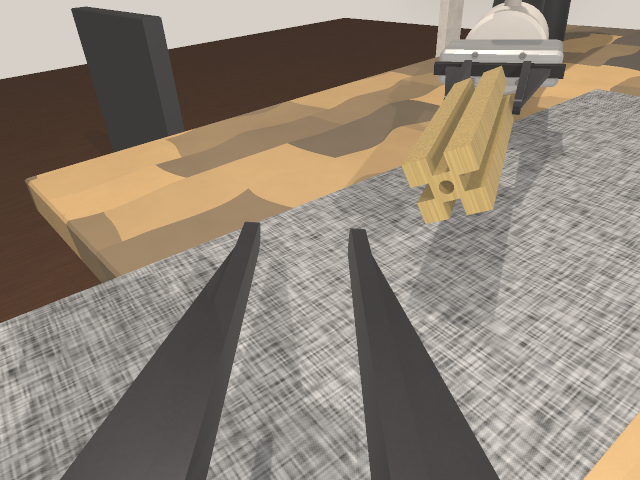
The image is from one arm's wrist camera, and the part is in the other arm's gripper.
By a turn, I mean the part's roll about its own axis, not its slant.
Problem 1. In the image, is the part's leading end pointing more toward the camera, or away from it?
toward
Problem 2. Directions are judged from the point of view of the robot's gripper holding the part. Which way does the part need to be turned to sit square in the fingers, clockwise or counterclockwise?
counterclockwise
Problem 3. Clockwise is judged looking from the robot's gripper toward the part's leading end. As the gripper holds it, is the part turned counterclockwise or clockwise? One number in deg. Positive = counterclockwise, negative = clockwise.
-24
